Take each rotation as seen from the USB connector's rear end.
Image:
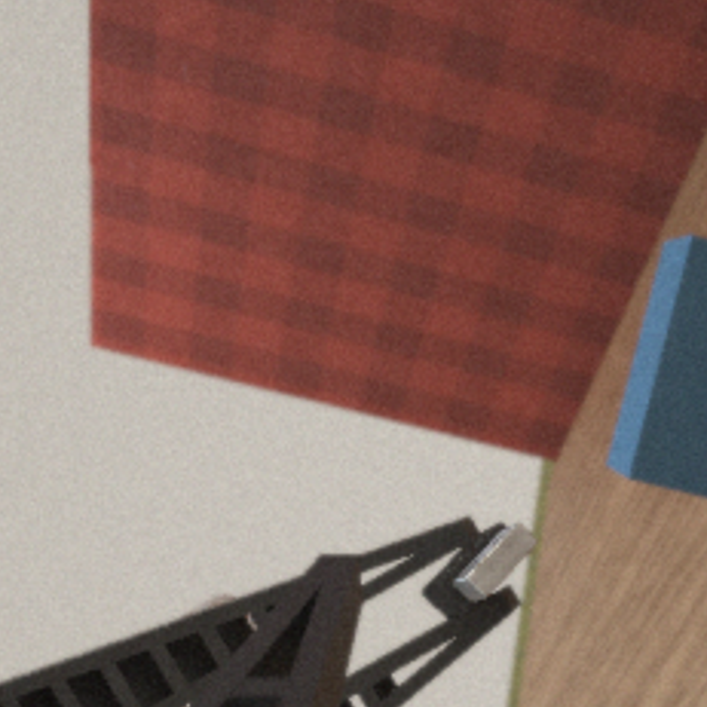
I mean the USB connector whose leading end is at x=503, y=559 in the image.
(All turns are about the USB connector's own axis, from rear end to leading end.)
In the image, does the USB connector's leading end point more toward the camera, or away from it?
toward
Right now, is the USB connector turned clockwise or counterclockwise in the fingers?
clockwise
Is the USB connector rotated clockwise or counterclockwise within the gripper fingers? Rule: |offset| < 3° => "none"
clockwise
